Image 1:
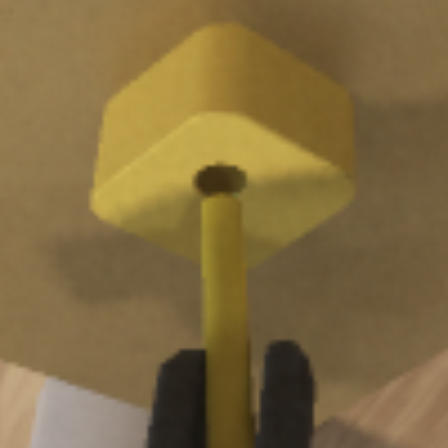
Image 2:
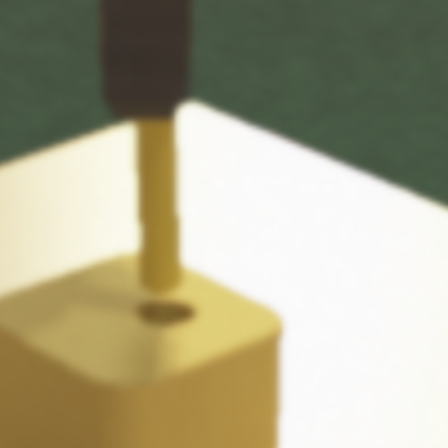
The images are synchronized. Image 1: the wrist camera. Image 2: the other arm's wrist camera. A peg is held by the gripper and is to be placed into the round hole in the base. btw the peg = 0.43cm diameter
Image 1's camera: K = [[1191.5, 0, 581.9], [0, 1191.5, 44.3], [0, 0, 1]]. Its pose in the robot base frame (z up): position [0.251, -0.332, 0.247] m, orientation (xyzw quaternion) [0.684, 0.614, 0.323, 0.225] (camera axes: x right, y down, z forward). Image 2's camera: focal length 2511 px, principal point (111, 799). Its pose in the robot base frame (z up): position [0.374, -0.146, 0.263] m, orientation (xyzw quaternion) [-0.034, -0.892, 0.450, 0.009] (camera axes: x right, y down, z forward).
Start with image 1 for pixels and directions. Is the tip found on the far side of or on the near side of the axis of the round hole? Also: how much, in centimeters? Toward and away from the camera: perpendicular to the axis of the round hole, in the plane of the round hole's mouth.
far side, 0.04 cm
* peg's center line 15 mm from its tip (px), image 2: (155, 137)
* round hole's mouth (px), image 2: (166, 312)
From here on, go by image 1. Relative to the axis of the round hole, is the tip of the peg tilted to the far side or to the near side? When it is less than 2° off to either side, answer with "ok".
ok
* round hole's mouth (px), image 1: (221, 181)
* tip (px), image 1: (221, 202)
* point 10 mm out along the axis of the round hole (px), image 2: (165, 211)
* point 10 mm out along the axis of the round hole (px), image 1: (217, 256)
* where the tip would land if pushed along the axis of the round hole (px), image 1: (222, 184)
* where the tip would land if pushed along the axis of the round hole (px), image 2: (161, 312)
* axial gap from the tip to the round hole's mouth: 0.26 cm
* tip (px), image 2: (161, 286)
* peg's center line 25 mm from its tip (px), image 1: (230, 411)
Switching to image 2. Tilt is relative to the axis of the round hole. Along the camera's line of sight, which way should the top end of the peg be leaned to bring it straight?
Away from the camera
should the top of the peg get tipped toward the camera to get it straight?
no
